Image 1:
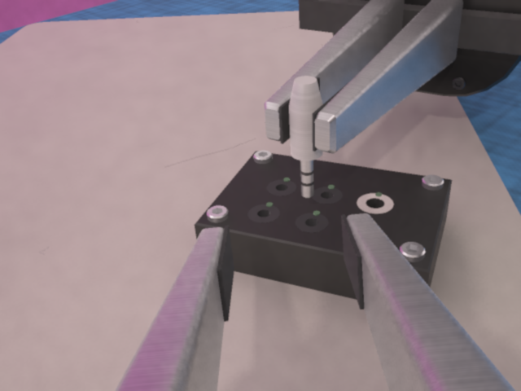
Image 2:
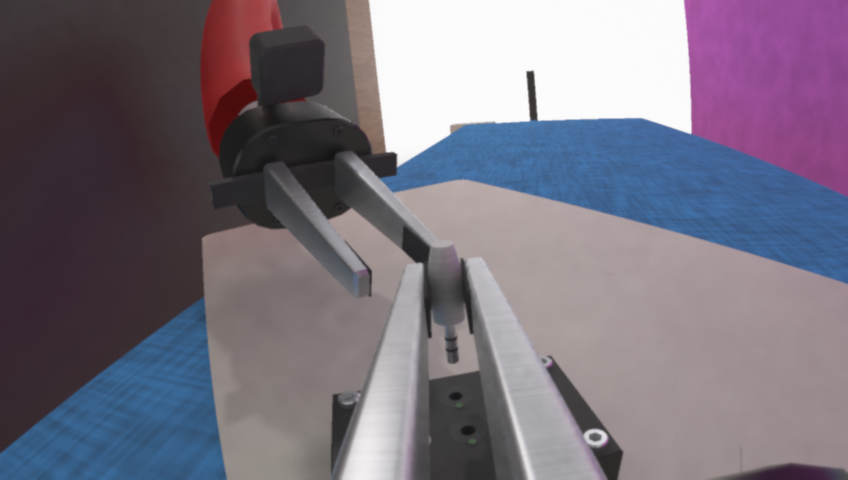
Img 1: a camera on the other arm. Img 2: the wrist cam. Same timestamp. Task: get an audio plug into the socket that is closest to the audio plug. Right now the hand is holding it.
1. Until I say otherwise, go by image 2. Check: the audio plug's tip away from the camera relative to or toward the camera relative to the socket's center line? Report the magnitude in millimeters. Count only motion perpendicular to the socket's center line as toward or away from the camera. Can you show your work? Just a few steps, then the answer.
Image 2: tip at (453, 361), socket at (455, 396)
Image 1: tip at (307, 195), socket at (311, 222)
Let g be the gap along the axis, d the offset away from image 2's camera, and s the offset to the right in image 2
s ≈ 0.1 mm
In image 2 it looks 9.8 mm out along the axis: 0.79 g + 0.61 d = 9.8
In image 1 it looks 7.7 mm out along the axis: 0.81 g - 0.52 d + 0.28 s = 7.7
Solving: g = 10.8 mm, d = 2.1 mm
So: Away, 2.1 mm
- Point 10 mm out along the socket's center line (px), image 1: (311, 194)
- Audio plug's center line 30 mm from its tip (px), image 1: (305, 98)
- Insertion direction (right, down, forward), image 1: [0.06, 0.83, 0.55]
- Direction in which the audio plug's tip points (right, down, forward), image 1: [0.06, 0.83, 0.55]
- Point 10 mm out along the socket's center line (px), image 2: (453, 368)
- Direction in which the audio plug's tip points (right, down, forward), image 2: [0.10, 0.95, 0.31]
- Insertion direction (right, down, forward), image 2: [0.10, 0.95, 0.31]
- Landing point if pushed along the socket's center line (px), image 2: (455, 392)
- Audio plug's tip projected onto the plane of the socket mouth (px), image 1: (308, 226)

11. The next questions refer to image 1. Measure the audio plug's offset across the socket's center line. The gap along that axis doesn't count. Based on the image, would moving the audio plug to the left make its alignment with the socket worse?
Yes
